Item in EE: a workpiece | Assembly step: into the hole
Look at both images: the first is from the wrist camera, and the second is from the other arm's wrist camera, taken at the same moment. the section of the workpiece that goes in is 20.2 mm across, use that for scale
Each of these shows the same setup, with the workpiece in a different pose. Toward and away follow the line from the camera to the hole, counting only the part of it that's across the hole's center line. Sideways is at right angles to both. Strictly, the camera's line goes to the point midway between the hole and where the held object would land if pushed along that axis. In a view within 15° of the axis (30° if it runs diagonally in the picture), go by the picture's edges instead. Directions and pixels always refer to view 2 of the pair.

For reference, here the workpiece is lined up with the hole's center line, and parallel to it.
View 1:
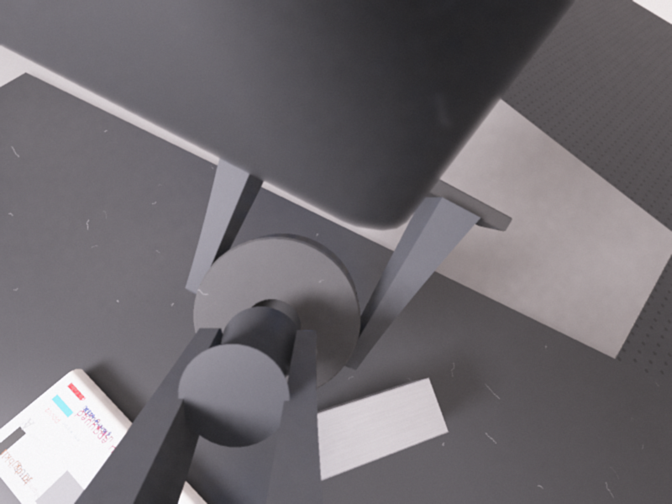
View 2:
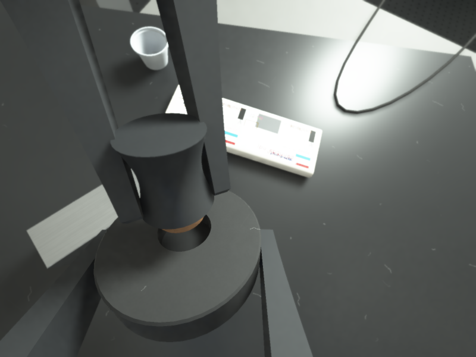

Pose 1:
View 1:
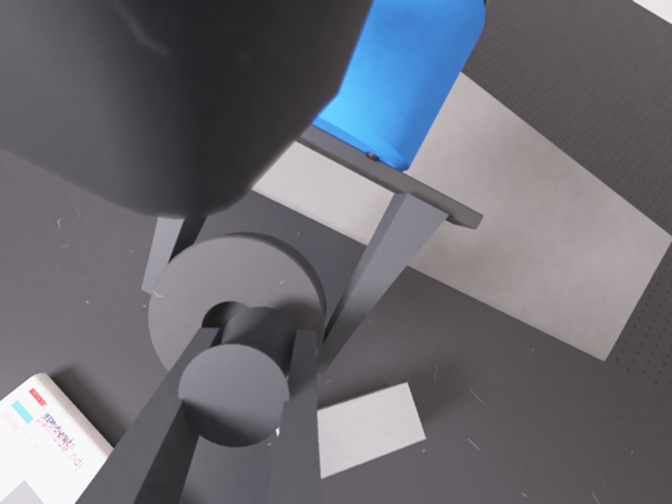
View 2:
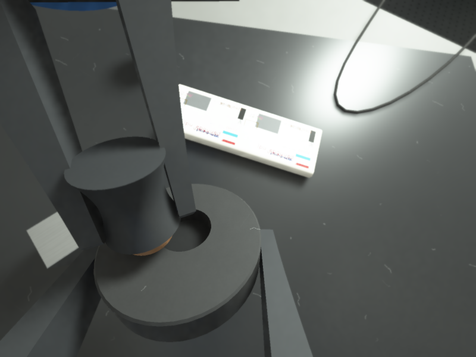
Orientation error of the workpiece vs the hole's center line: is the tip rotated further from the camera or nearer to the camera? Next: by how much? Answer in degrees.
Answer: 0°

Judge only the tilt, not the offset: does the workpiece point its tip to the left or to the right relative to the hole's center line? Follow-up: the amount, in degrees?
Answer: 0°

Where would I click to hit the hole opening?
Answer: (184, 228)

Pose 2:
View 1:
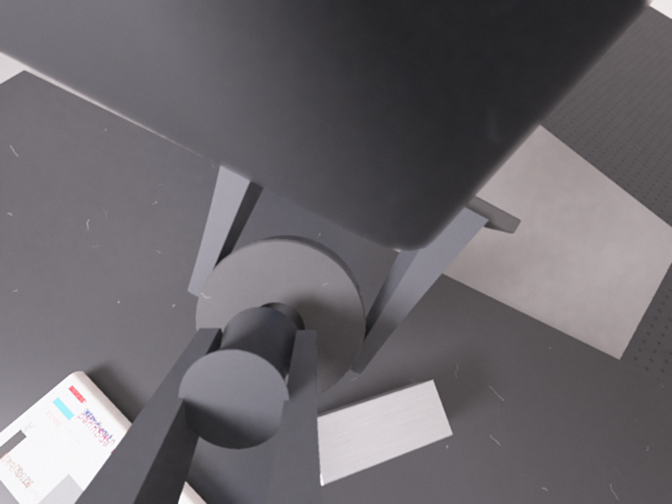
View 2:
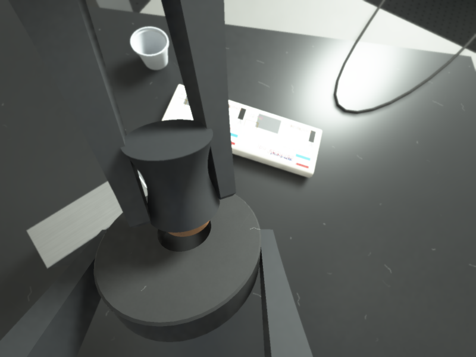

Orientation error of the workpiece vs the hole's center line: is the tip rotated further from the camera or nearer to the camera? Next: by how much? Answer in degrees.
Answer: Nearer, 2°

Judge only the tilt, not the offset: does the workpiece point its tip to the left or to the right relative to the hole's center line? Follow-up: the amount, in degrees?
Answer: 0°

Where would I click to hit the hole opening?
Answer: (184, 228)

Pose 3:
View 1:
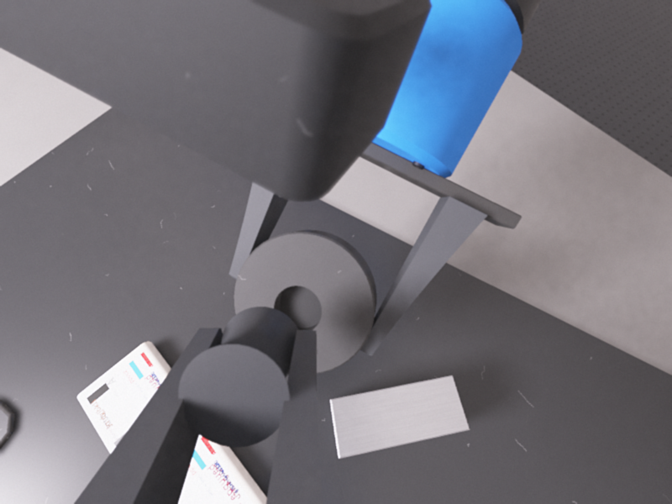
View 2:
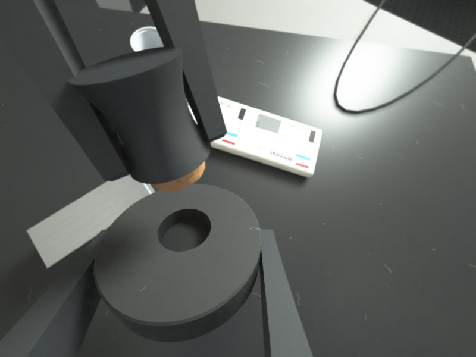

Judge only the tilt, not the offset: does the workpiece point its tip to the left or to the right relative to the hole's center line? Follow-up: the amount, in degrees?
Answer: Right, 10°

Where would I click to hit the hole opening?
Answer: (184, 228)

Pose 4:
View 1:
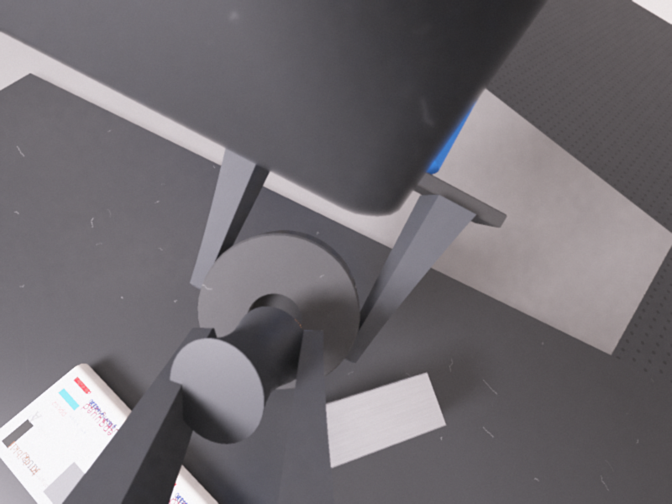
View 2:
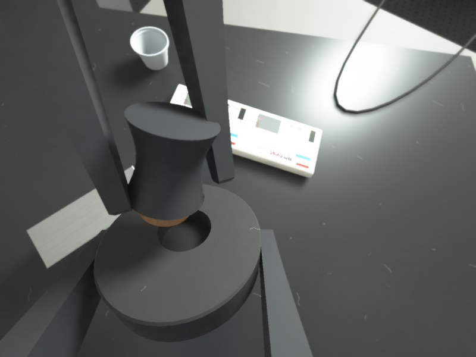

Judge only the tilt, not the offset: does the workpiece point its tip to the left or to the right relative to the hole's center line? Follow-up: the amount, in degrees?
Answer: Left, 16°

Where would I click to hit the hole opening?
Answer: (184, 228)
